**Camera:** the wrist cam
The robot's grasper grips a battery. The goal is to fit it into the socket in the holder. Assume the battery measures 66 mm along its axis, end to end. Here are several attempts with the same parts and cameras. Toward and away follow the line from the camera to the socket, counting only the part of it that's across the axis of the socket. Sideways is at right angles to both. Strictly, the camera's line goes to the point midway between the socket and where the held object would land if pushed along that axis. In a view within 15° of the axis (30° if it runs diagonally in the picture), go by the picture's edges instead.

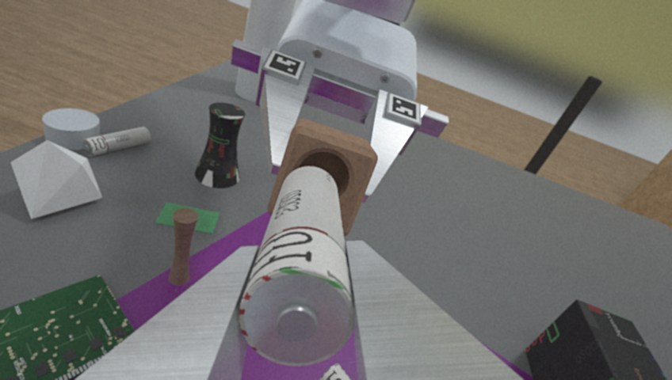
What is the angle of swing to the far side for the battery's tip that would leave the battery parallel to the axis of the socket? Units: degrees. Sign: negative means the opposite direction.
0.0
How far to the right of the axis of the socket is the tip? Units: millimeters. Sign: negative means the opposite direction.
-4.4
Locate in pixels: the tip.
(309,193)
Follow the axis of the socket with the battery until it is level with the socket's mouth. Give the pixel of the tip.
(310,183)
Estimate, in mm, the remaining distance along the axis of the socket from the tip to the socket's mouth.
11.0 mm

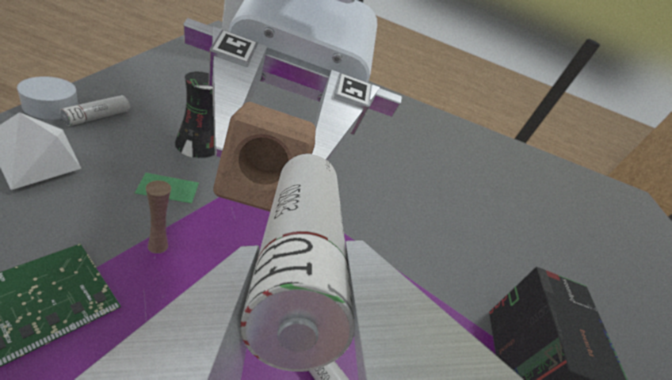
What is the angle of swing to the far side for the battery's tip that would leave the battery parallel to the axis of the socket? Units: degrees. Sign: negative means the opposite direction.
0.0
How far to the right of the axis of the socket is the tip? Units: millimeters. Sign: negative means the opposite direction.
+16.7
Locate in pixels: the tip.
(308,180)
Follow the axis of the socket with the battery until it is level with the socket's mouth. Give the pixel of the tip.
(310,159)
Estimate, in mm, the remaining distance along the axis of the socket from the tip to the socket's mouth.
21.3 mm

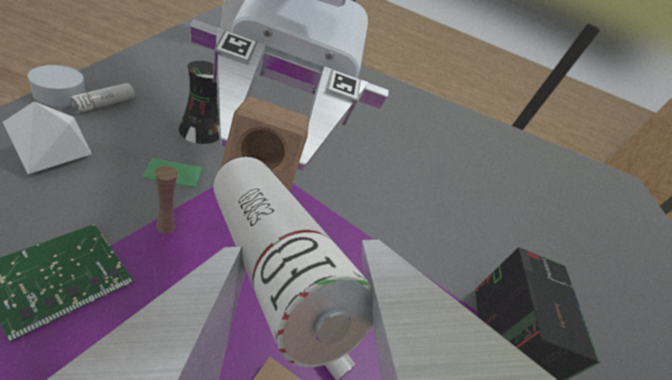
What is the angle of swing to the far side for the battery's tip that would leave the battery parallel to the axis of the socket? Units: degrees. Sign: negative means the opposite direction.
-12.4
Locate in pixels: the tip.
(244,185)
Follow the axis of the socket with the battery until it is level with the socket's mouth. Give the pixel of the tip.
(264,139)
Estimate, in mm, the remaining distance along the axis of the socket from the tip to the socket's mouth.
46.0 mm

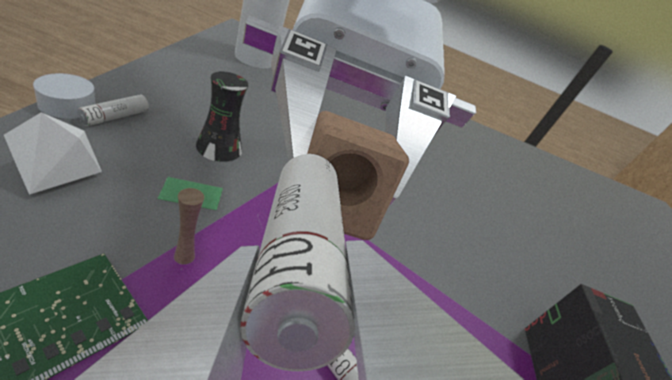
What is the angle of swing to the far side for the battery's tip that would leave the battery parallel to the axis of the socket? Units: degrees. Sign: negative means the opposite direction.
0.0
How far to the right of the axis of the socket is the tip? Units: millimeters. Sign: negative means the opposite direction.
-13.4
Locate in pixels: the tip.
(308,180)
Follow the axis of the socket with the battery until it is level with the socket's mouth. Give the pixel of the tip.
(308,178)
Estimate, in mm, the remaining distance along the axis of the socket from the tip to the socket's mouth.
1.7 mm

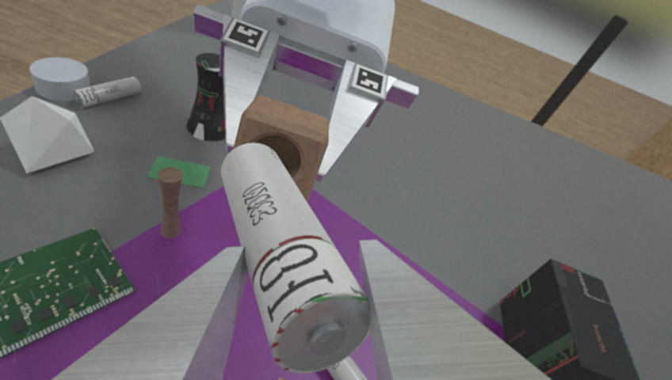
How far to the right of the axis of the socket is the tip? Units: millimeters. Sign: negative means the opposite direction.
-5.8
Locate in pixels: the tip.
(251,170)
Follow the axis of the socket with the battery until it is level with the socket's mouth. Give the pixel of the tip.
(262,147)
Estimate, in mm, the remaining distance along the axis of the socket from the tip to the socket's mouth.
20.4 mm

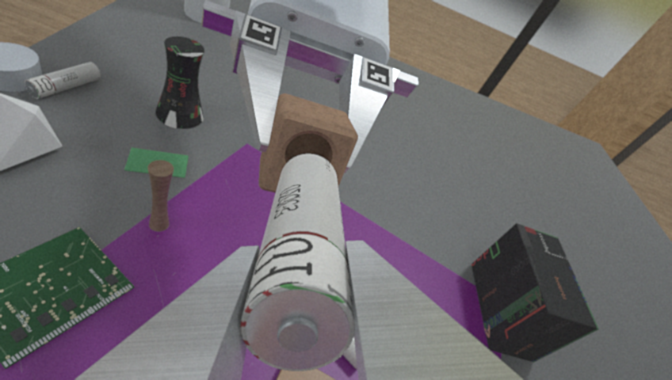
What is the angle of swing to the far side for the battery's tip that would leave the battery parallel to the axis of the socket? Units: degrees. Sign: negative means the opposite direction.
-8.1
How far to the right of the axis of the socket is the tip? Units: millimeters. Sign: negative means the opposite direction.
-1.7
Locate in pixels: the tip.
(308,180)
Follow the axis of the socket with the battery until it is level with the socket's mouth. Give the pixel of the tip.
(302,147)
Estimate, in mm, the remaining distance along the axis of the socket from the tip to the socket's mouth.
26.3 mm

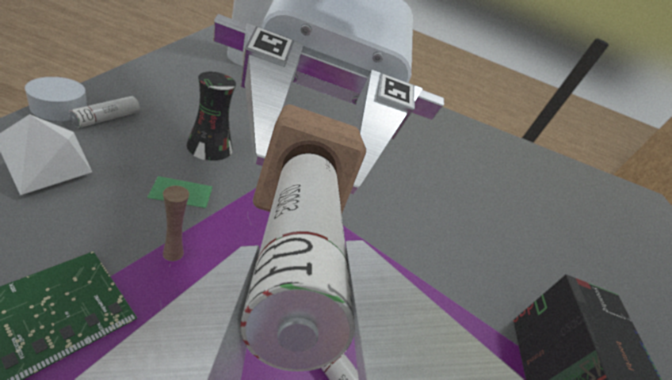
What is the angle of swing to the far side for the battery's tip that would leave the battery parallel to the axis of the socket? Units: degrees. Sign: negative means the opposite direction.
0.0
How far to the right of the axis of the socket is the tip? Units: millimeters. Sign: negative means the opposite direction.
0.0
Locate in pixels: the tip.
(308,180)
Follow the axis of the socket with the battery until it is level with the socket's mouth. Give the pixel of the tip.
(309,172)
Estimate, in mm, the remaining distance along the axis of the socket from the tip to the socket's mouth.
7.7 mm

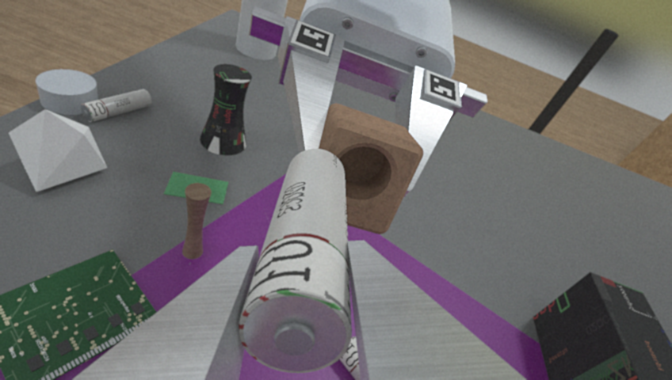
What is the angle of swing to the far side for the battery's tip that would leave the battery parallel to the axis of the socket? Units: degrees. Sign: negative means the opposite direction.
+0.7
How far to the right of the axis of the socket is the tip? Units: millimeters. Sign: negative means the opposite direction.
-15.0
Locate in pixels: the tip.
(316,175)
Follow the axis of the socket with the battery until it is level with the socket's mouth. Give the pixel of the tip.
(316,174)
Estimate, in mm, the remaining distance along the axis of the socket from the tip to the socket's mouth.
0.6 mm
